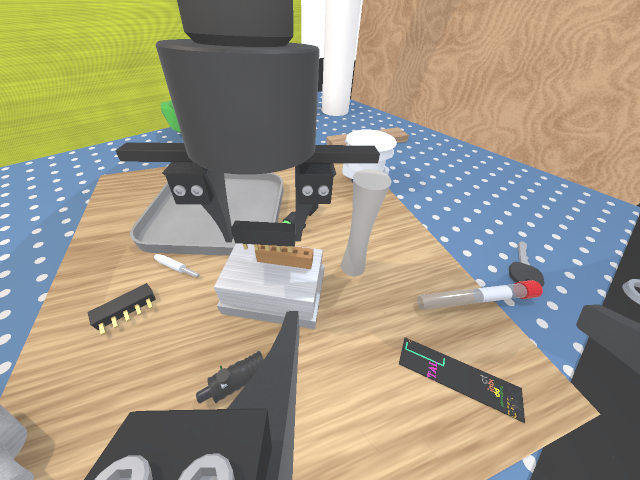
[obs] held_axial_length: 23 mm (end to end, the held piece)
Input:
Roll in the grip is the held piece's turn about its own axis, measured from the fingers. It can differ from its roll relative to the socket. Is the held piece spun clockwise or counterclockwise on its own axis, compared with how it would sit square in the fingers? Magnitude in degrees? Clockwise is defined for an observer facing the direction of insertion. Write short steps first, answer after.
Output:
Across its lower end, its midline runs from [244, 248] to [291, 251]
Square in the fingers, that would run from [243, 250] to [292, 248]
So it's rolled about 9° clockwise
Answer: Clockwise, 9°
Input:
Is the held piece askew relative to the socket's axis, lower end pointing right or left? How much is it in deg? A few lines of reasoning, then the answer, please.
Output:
Lower end at [268, 249]
20 mm back along its center line: [263, 229]
If it were straight, that would be at [264, 229]
The difference has a component of 1.0 px left
At about 1.54 px/mm, that's 1.0 / 1.54 = 0.6 mm
Its rear end leans asin(0.6 / 20) = 2° that way, so its lower end points right
Answer: Right, 2°
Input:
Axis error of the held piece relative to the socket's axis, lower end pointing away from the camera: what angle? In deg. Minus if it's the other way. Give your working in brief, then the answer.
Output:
If it were straight, the held piece would be seen about 42° from end-on
It's seen about 43° from end-on
Its rear end leans 43 - 42 = 1° away from the camera, so its lower end points towards the camera
Answer: -1
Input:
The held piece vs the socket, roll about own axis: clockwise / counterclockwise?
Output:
Counterclockwise
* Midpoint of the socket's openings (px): [284, 249]
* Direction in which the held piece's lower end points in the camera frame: [0.01, 0.71, 0.71]
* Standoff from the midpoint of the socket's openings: 1.7 mm
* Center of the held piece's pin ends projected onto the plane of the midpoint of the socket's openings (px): [268, 251]
